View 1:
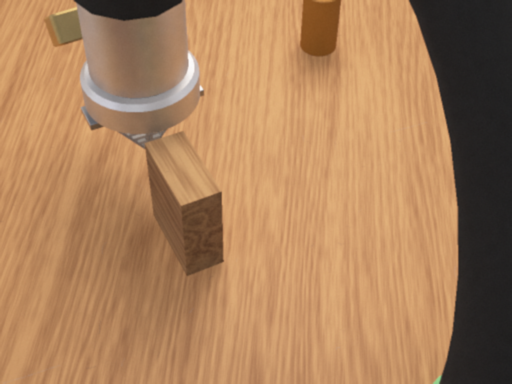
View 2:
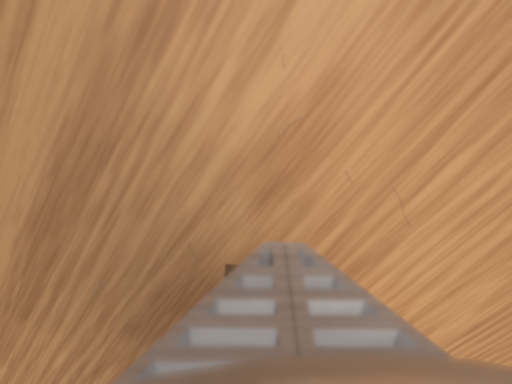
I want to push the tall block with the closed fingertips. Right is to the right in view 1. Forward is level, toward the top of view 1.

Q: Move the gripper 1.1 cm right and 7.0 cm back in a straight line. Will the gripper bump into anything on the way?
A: Yes.
